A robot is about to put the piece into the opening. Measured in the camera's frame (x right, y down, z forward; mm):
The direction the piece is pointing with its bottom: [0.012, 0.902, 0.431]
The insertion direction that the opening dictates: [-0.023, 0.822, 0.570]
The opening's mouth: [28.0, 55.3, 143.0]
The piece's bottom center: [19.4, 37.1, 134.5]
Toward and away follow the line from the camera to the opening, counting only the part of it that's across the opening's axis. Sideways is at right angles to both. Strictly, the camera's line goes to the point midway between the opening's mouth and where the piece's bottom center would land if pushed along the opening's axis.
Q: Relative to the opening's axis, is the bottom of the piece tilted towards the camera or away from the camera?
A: Towards
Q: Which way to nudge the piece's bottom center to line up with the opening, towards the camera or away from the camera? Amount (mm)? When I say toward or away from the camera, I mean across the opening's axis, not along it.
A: Towards, 0.6 mm
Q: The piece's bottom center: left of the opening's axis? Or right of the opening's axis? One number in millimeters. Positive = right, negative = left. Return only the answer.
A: -9.6
